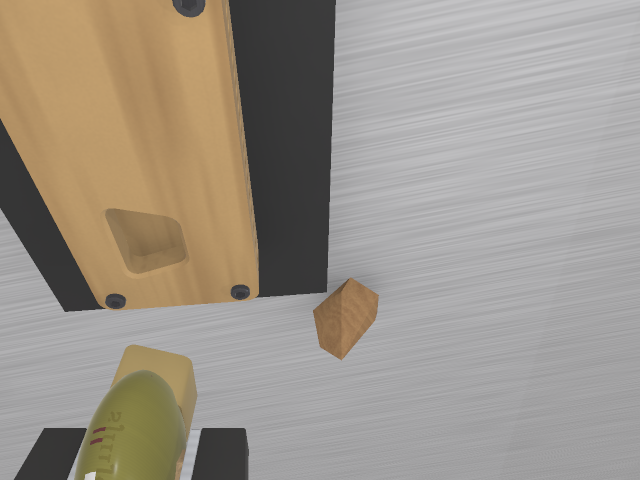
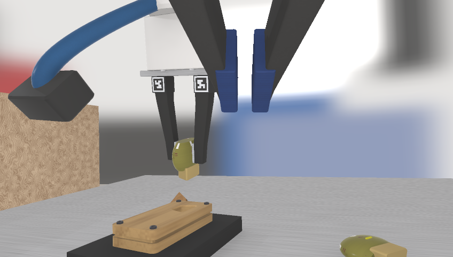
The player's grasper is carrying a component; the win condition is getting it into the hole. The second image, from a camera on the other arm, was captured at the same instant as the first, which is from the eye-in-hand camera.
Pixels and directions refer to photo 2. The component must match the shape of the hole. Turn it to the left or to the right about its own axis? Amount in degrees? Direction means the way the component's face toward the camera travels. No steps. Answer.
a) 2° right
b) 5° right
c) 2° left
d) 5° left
a
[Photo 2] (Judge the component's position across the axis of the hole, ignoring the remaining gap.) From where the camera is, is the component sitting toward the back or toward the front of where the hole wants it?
back
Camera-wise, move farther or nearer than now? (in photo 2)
Nearer
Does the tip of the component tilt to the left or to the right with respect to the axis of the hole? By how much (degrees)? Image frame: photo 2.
1° right
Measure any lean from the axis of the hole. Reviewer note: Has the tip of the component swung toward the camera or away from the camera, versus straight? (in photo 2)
The tip has swung 12° away from the camera.
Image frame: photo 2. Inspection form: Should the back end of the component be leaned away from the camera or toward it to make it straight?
The back end should be leaned 12° away from the camera.
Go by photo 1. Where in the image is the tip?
(164, 376)
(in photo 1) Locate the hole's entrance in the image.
(148, 244)
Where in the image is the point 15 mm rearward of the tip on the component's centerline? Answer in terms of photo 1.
(148, 430)
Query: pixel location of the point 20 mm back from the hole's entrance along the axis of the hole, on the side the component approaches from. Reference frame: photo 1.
(138, 307)
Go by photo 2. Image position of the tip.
(188, 176)
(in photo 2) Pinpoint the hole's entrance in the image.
(183, 207)
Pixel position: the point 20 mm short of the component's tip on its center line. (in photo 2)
(187, 158)
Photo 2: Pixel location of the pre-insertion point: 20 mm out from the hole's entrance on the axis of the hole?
(182, 188)
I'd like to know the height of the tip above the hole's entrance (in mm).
29.7
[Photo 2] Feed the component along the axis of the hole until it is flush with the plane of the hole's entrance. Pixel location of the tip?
(188, 204)
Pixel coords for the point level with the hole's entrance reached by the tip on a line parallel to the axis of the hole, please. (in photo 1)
(175, 281)
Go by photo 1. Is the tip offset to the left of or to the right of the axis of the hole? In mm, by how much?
8.2 mm right
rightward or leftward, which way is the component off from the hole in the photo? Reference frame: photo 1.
rightward
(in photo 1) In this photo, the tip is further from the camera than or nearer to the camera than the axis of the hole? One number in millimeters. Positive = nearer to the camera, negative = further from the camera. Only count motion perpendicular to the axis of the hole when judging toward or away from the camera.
-14.1
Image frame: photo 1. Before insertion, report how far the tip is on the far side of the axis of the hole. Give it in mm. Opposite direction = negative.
14.1
